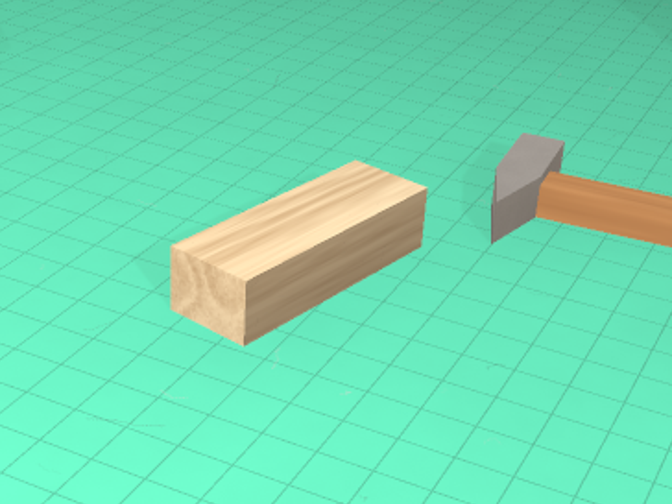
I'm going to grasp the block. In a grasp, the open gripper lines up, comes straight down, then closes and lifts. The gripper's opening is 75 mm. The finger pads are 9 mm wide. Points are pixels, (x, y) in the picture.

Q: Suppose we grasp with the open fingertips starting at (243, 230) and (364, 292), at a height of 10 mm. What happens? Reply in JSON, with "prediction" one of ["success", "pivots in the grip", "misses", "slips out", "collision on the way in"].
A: {"prediction": "success"}
